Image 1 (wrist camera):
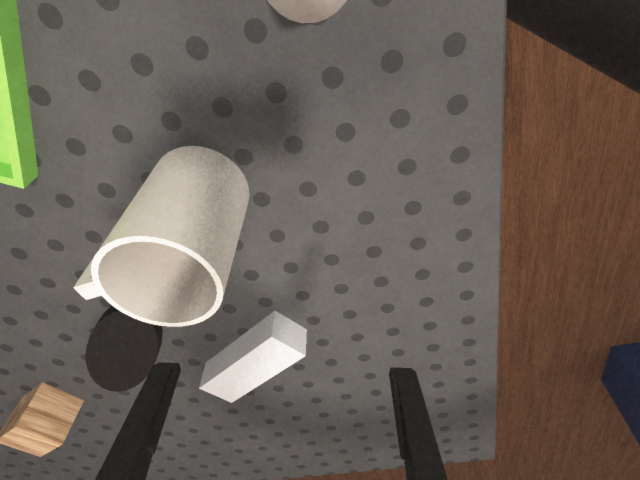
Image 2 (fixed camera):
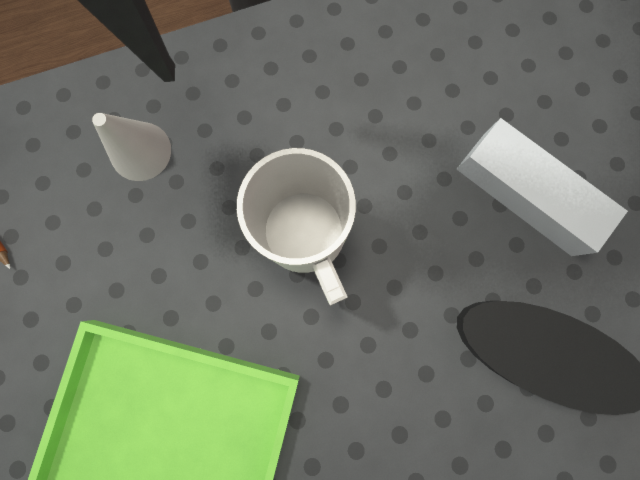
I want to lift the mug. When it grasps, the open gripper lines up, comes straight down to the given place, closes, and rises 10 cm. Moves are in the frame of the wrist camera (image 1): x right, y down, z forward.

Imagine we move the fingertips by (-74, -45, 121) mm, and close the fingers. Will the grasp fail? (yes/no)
yes

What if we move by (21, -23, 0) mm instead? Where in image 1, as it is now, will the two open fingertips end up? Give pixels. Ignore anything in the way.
(243, 296) and (452, 301)
